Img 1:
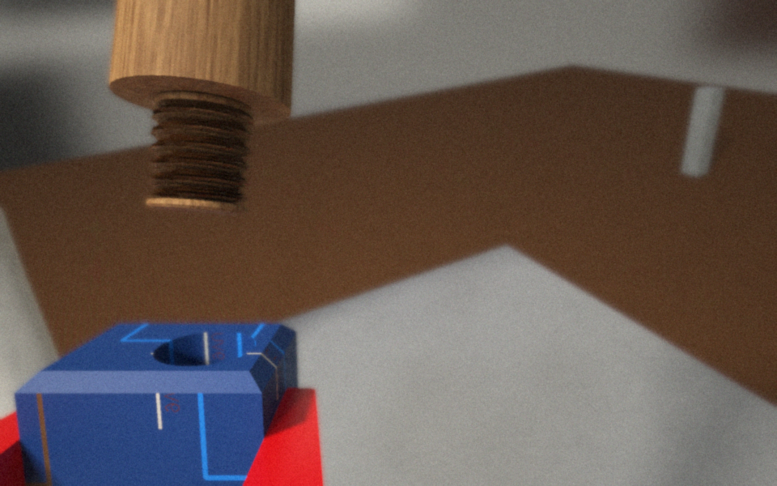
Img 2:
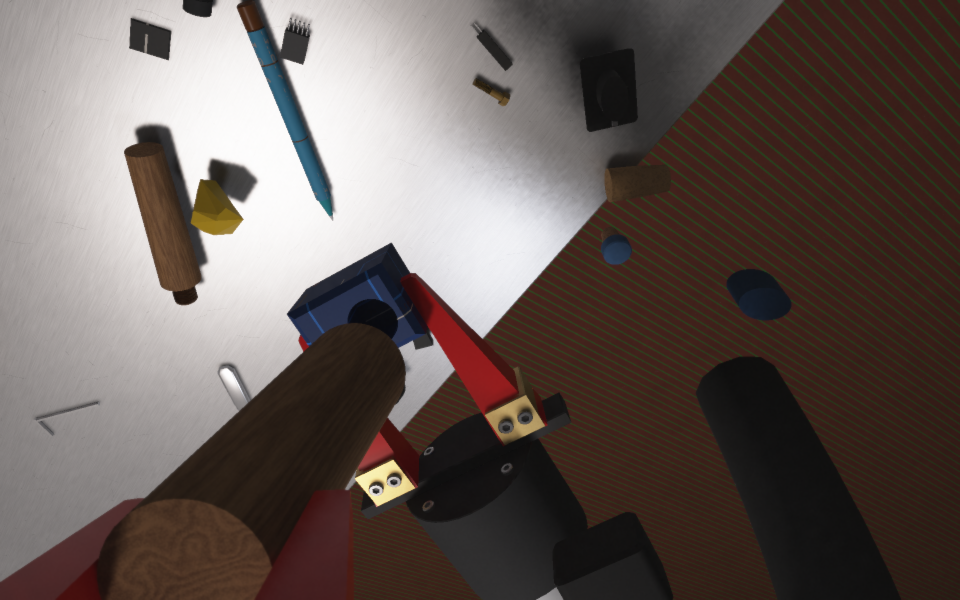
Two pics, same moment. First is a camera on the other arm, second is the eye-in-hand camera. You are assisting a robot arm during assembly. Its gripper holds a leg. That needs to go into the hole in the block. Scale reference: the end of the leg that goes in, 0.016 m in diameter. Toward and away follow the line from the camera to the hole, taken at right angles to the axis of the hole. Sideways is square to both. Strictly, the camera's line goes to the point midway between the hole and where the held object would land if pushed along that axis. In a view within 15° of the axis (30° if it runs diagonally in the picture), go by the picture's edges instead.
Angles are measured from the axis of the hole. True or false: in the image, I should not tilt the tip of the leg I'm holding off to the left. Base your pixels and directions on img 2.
False
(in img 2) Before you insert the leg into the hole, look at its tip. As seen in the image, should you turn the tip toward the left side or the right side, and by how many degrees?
The left side, 6 degrees
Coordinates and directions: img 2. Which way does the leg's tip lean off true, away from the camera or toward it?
Away
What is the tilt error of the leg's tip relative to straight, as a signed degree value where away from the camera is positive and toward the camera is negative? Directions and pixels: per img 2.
+9°
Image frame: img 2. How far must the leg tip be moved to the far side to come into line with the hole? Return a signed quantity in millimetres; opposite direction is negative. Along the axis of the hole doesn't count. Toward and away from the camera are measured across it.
-0.7
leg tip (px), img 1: (198, 211)
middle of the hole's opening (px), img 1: (205, 347)
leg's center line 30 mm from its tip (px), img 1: (210, 25)
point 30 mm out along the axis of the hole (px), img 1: (195, 172)
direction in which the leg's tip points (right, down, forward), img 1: [-0.06, 1.00, -0.01]
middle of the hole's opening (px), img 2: (372, 322)
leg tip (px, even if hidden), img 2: (368, 357)
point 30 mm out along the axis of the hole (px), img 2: (357, 360)
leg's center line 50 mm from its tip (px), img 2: (324, 410)
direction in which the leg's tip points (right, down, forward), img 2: [0.01, -0.16, 0.99]
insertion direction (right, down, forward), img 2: [-0.01, -0.34, 0.94]
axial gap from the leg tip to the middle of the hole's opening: 24.0 mm
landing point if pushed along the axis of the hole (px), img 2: (379, 327)
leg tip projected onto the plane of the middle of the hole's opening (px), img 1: (206, 352)
